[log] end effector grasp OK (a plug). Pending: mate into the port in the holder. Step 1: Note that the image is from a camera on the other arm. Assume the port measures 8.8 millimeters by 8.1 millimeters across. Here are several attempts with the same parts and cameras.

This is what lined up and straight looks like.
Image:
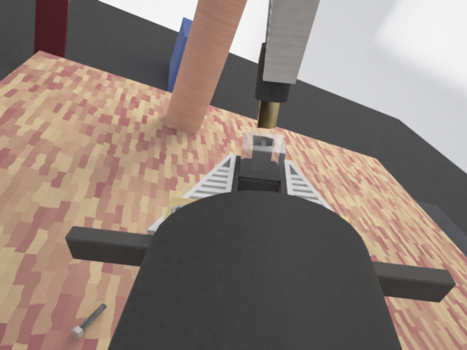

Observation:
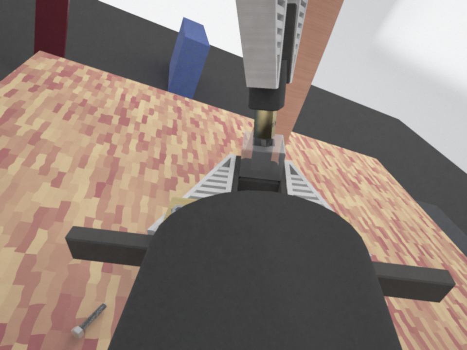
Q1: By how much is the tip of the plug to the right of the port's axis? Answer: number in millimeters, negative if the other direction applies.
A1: 0.1
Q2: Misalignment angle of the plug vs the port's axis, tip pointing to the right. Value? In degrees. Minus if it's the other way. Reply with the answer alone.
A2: 5
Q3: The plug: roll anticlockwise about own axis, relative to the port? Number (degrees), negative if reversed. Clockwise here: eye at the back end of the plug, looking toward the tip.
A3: -18
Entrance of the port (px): (263, 141)
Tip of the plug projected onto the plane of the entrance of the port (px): (263, 141)
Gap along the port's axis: 2.2 mm

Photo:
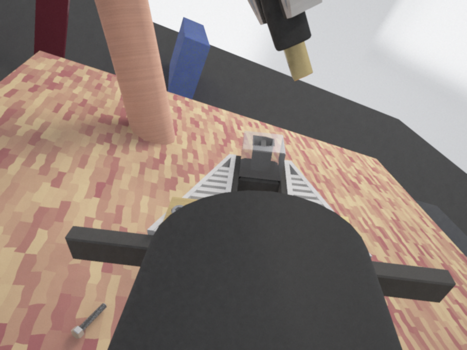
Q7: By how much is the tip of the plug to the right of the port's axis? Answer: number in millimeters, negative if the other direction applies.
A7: 10.4
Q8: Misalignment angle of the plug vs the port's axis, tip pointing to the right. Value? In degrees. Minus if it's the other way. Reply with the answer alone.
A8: 28
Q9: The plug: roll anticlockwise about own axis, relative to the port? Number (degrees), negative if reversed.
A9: 2
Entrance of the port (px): (263, 141)
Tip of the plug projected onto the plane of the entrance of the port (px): (288, 142)
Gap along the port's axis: 28.2 mm

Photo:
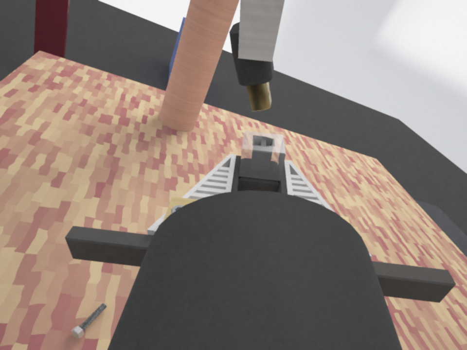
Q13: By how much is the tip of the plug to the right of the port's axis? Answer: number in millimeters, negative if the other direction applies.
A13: -2.8
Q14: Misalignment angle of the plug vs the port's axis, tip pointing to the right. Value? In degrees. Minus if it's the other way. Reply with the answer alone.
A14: 16
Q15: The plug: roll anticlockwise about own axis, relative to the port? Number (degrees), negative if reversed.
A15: -5
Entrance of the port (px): (263, 141)
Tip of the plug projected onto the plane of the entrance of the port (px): (257, 140)
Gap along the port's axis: 15.1 mm

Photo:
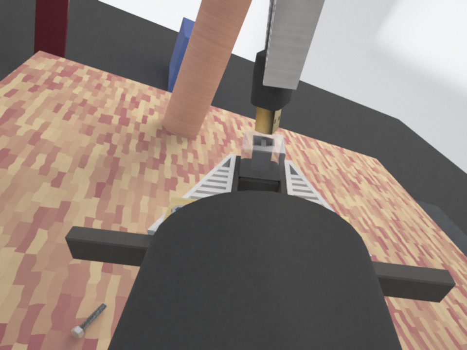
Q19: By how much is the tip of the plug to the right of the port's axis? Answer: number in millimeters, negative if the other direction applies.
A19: 0.7
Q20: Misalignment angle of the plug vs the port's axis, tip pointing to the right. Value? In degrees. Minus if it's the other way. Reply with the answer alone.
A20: 1
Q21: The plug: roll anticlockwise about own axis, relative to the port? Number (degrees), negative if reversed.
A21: -28
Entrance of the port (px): (263, 141)
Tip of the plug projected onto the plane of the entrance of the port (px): (265, 142)
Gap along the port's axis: 5.8 mm

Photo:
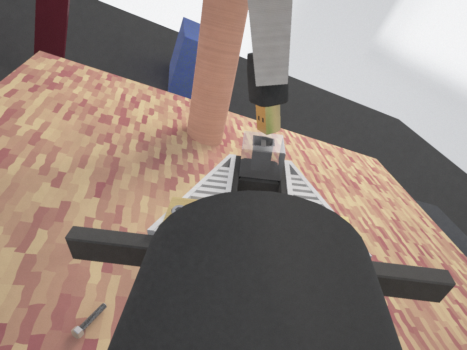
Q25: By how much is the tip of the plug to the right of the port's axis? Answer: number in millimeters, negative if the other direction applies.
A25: 1.6
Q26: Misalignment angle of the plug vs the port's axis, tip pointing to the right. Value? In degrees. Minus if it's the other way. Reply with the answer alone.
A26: 11
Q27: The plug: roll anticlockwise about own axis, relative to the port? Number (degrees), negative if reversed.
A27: 28
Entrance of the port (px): (263, 141)
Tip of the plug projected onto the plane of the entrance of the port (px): (267, 141)
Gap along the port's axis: 5.1 mm

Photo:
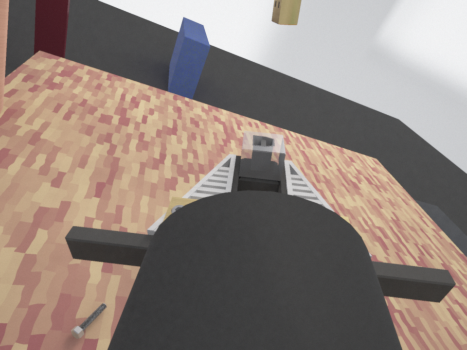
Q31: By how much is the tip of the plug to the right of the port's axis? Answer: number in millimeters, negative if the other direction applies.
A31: 1.0
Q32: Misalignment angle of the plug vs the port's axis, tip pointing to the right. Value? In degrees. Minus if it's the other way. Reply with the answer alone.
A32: 0
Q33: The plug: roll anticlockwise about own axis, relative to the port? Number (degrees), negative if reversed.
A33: 16
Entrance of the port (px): (263, 141)
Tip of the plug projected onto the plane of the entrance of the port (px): (266, 138)
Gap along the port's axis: 44.5 mm

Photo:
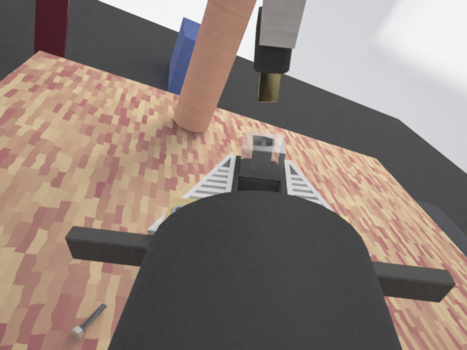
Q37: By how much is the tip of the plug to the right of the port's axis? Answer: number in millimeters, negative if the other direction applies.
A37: -1.0
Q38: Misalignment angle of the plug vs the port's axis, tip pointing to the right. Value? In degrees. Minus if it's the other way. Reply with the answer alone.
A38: 3
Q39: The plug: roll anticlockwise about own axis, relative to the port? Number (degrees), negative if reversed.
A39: 0
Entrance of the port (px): (263, 141)
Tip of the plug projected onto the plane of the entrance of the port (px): (261, 142)
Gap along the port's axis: 19.0 mm
